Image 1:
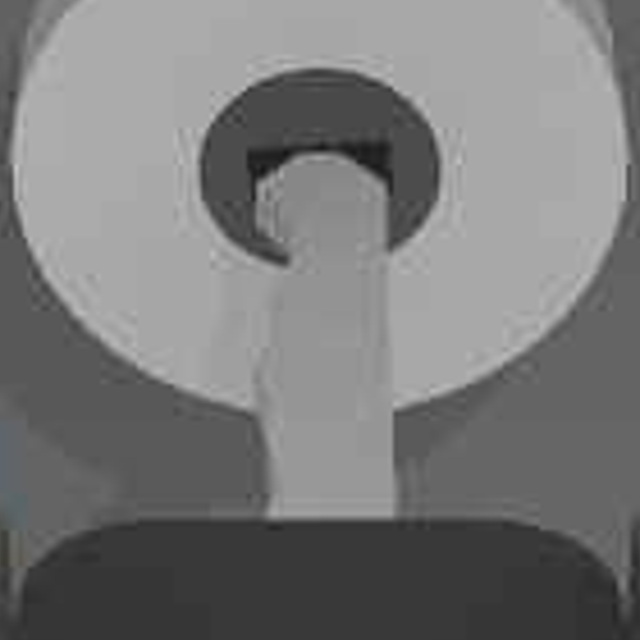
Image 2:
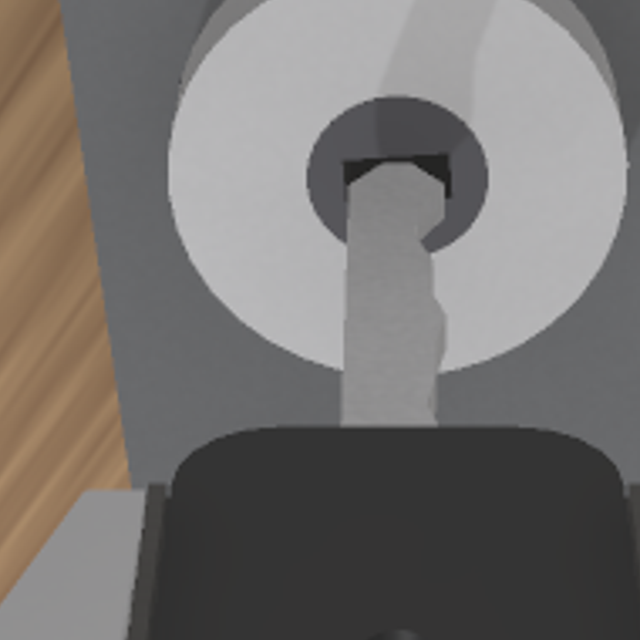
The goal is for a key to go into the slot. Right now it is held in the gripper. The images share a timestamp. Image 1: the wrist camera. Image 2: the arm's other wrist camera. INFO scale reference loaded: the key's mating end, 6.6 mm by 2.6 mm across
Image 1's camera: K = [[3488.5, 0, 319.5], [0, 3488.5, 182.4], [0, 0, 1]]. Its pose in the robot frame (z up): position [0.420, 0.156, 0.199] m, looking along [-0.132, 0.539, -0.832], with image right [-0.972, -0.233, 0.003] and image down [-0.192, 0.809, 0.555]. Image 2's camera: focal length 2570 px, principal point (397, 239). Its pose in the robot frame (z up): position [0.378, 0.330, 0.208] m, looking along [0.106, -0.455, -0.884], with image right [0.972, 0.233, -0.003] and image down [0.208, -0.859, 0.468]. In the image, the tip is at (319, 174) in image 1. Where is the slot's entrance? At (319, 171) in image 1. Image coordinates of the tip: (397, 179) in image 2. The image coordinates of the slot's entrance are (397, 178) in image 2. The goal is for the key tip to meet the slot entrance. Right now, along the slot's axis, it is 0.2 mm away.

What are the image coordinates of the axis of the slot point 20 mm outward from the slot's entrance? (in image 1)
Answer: (321, 408)
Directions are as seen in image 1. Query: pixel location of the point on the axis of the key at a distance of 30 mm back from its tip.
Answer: (319, 522)
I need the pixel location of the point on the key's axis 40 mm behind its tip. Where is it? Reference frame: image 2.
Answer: (397, 534)
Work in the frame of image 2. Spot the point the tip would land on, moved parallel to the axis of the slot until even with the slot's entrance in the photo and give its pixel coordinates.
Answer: (397, 178)
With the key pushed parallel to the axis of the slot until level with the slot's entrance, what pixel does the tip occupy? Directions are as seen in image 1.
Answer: (319, 172)
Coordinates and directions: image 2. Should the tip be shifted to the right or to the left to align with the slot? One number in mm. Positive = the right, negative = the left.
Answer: 0.0
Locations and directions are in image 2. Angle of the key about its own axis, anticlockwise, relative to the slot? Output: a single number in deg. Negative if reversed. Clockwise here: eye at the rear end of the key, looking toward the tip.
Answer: -4
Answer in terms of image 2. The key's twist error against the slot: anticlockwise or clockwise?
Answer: The twist error is clockwise.
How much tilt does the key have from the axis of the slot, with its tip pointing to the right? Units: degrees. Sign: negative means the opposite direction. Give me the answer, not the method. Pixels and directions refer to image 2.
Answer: 0
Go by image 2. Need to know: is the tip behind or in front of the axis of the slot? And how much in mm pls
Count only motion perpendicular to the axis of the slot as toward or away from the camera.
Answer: 0.0 mm
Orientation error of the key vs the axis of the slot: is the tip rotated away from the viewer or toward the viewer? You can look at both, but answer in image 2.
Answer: Toward
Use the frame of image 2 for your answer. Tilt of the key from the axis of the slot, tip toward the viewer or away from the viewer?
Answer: Toward
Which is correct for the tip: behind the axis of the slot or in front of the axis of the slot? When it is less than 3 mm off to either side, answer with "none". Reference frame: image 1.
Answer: none
